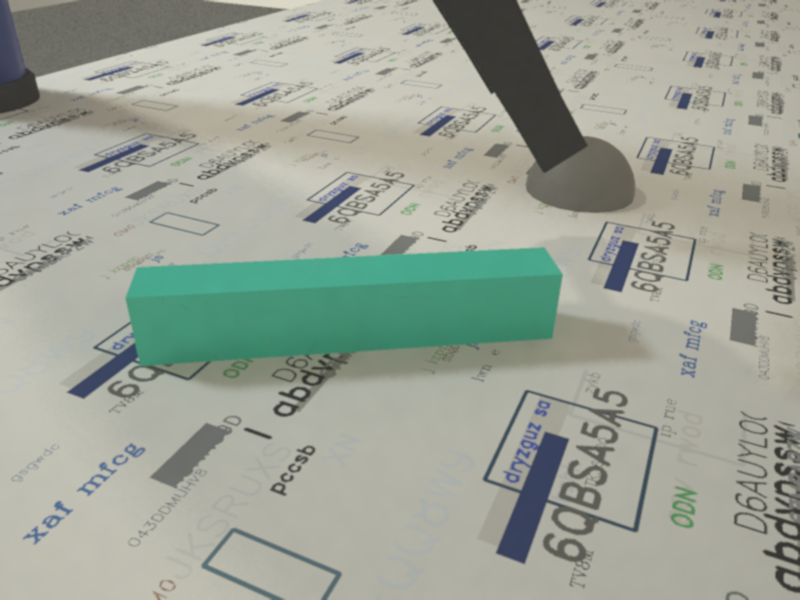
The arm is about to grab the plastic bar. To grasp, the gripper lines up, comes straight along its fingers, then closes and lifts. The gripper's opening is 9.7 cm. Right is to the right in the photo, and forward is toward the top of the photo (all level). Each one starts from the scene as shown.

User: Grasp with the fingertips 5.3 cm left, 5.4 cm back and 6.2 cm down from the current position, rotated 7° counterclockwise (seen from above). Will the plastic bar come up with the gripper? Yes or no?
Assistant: Yes

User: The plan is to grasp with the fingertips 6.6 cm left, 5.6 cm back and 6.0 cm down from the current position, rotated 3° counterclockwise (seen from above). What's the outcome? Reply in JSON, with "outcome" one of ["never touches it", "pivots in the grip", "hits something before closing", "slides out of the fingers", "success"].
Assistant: {"outcome": "success"}

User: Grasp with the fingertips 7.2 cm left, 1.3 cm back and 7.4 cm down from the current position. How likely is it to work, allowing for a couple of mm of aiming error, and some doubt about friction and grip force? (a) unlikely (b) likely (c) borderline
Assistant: a

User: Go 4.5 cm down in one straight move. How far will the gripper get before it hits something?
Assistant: About 4.1 cm

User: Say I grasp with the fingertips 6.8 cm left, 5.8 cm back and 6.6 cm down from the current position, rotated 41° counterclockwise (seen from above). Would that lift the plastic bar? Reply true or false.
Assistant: true

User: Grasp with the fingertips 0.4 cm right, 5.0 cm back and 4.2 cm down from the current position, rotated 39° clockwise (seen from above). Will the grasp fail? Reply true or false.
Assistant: true

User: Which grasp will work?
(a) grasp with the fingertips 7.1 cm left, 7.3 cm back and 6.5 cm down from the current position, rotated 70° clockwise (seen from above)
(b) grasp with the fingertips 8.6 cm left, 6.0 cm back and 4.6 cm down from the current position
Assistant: (b)

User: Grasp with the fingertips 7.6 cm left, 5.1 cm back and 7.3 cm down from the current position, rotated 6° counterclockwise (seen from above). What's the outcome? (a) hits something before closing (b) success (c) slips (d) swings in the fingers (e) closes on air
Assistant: a

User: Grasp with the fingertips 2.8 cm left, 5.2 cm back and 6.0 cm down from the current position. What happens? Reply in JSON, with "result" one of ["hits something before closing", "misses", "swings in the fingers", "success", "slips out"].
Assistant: {"result": "success"}

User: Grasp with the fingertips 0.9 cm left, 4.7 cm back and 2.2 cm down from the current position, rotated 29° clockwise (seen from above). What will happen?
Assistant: The fingers miss it, and close on air.

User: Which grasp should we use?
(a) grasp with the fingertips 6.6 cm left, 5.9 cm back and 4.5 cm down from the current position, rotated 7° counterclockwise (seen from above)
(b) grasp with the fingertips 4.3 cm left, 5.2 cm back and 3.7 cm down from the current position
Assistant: (a)
